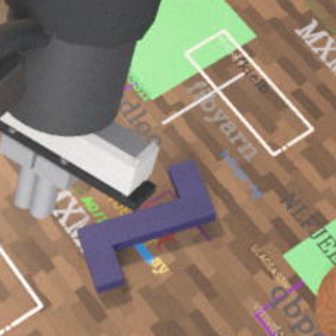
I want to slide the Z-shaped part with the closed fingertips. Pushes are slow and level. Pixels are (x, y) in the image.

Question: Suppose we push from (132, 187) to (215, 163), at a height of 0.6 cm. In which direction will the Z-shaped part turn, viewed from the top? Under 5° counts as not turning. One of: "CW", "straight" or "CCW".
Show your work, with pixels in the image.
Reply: In the image, it goes mostly right.
The center of mass is at (146, 224).
The push's line passes above the center of mass.
Pushing right, above the center of mass, turns it clockwise.
Answer: CW
